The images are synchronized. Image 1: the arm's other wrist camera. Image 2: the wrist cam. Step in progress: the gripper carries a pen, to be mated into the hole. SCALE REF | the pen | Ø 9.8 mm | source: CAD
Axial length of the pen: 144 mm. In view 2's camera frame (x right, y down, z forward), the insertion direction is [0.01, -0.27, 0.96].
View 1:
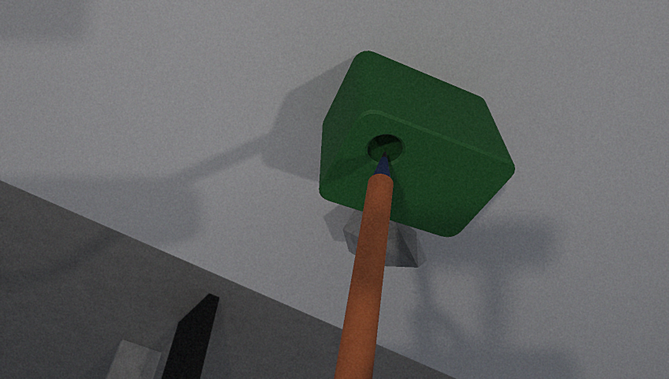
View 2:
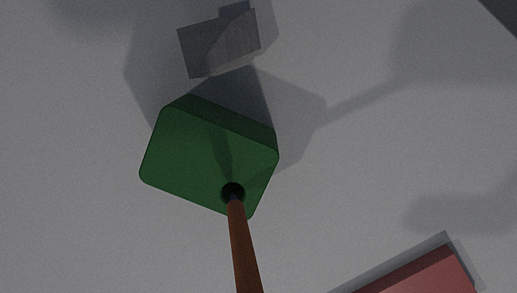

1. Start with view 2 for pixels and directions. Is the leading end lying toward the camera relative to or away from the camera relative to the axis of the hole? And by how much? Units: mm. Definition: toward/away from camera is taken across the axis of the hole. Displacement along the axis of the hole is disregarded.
toward, 1 mm

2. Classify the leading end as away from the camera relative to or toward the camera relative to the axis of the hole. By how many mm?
toward, 1 mm

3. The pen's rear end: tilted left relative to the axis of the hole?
no

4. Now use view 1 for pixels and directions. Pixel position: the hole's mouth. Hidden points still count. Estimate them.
(385, 150)

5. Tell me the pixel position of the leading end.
(385, 152)

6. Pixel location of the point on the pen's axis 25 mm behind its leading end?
(379, 192)

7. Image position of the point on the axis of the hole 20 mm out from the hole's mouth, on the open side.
(388, 182)

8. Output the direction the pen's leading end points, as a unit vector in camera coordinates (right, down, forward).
[0.17, -0.66, 0.73]

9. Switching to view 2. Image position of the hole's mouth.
(232, 193)

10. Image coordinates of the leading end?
(232, 192)

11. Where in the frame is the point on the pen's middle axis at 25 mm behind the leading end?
(235, 211)

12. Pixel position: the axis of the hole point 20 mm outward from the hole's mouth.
(229, 208)

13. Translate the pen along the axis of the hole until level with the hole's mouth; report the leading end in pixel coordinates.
(232, 192)

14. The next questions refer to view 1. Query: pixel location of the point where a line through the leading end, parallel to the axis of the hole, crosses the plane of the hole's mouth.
(385, 152)

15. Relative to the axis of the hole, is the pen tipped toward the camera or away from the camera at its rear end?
toward
